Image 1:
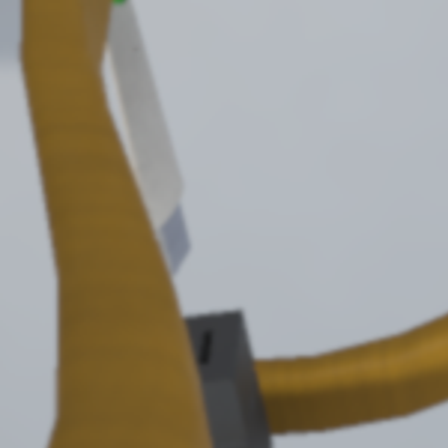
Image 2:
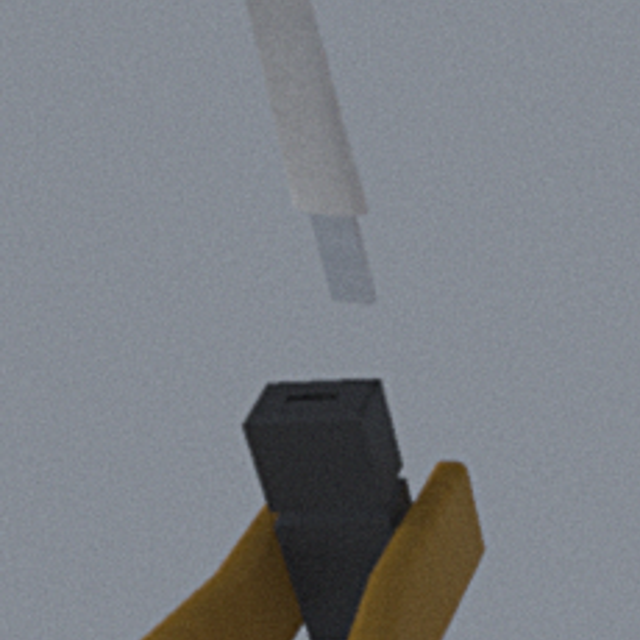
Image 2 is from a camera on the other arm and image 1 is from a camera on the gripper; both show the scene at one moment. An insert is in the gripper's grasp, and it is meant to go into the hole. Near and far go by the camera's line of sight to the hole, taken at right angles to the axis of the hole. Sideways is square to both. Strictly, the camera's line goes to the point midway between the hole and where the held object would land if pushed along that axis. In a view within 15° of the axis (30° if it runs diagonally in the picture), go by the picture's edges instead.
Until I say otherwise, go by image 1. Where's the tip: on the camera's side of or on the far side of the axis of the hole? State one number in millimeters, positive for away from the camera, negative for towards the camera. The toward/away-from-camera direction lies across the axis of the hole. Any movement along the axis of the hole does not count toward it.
4.8
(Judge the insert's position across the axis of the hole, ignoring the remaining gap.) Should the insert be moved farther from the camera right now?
No
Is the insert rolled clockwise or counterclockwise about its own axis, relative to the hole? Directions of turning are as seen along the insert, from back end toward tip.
Clockwise
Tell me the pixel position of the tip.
x=179, y=262
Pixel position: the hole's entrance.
x=205, y=347
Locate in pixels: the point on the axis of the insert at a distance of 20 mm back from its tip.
x=142, y=114
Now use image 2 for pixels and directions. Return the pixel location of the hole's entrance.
x=311, y=397
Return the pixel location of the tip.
x=354, y=301
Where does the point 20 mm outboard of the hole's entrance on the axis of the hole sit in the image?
x=245, y=162
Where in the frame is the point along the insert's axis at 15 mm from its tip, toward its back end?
x=308, y=119
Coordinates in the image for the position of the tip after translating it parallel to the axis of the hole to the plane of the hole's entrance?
x=375, y=383
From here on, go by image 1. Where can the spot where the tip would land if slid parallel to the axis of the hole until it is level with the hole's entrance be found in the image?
x=192, y=312
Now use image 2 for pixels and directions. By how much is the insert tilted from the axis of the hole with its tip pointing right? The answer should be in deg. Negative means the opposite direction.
0
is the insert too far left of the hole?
no
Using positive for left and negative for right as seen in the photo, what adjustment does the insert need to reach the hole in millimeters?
+4.8 mm
